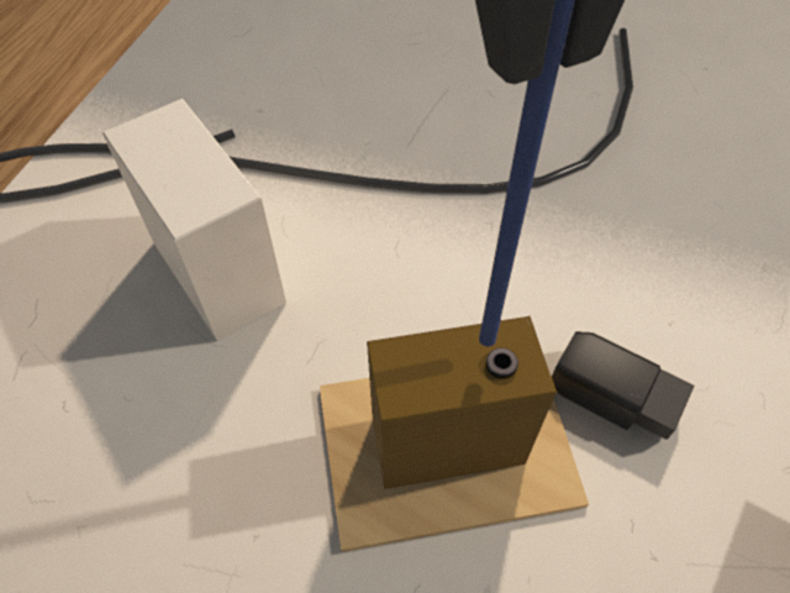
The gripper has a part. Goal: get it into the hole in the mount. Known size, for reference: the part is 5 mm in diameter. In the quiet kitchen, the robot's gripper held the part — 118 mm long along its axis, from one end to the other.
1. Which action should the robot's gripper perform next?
Move the part 5.7 mm right and 0.8 mm closer to the camera. Then slide it straight in.
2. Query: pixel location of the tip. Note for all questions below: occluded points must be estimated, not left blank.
(487, 339)
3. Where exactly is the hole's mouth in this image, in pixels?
(502, 361)
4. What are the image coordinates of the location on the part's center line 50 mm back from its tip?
(510, 228)
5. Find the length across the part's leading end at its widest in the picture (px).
17 px
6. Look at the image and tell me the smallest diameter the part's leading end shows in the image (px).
15 px
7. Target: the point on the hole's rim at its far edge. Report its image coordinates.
(504, 353)
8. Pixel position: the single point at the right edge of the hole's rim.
(511, 363)
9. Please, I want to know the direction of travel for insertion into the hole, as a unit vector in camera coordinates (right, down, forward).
[0.00, 0.56, 0.83]
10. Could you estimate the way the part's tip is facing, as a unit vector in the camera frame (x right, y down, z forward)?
[0.00, 0.56, 0.83]
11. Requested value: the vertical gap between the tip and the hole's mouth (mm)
8.8 mm
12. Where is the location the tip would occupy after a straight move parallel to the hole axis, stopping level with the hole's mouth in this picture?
(484, 354)
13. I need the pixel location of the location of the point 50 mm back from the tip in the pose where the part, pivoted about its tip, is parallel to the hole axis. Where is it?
(510, 228)
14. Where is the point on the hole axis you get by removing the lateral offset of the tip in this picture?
(506, 346)
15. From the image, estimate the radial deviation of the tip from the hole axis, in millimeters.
5.8 mm
